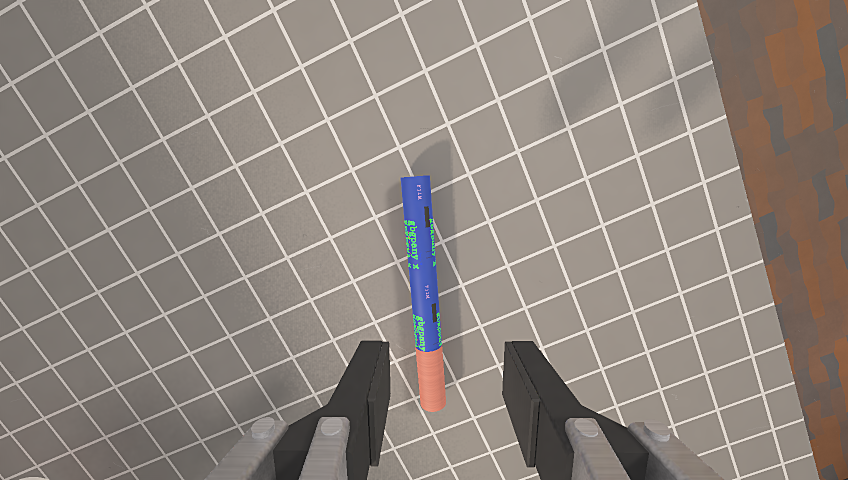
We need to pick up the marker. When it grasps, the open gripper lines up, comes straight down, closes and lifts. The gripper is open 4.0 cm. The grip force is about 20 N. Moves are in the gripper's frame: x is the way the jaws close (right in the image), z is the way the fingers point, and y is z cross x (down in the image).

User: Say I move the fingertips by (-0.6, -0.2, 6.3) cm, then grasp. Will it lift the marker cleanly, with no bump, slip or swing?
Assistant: No.

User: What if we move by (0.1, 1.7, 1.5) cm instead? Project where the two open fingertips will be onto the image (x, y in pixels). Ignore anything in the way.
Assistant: (398, 384) and (495, 384)

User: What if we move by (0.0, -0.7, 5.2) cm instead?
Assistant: (401, 294) and (479, 294)

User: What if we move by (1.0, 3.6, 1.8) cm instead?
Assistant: (419, 417) and (512, 418)
